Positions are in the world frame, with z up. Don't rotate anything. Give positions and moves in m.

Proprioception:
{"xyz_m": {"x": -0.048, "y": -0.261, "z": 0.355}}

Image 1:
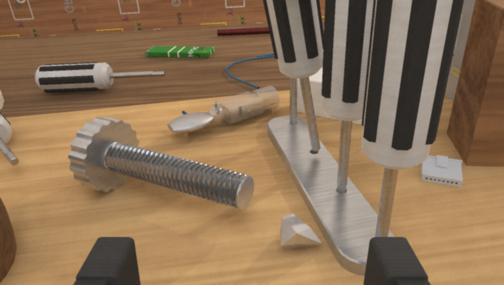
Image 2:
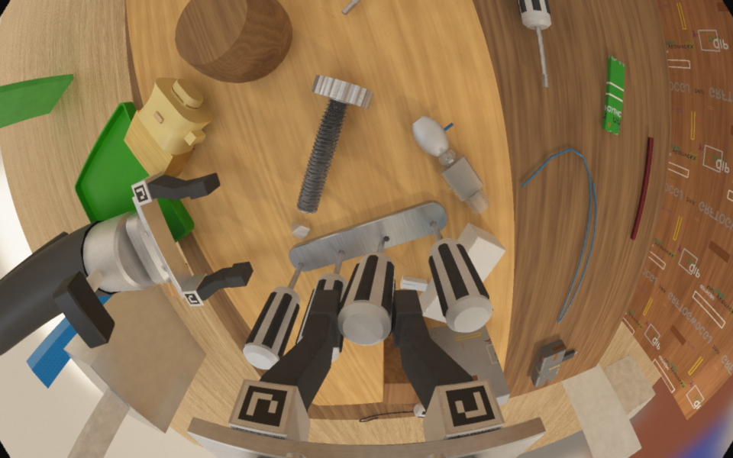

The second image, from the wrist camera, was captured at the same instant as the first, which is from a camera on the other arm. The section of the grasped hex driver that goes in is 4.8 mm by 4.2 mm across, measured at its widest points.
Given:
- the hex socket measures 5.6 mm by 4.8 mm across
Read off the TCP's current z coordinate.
0.355
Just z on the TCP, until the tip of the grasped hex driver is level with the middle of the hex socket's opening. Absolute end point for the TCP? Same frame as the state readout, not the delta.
{"x": -0.048, "y": -0.261, "z": 0.351}
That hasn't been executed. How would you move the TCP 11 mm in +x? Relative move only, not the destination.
{"x": 0.011, "y": 0.000, "z": 0.000}
